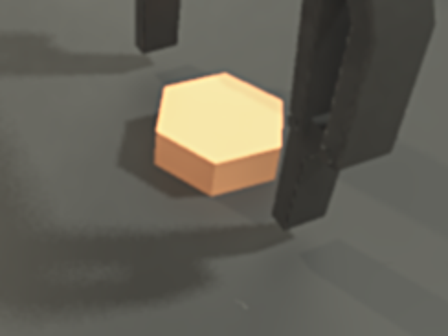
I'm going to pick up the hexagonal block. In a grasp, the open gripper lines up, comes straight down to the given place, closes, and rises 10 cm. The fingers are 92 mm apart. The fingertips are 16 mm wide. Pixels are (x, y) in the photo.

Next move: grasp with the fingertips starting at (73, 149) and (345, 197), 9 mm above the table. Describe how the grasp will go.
It slips out as the fingers close.
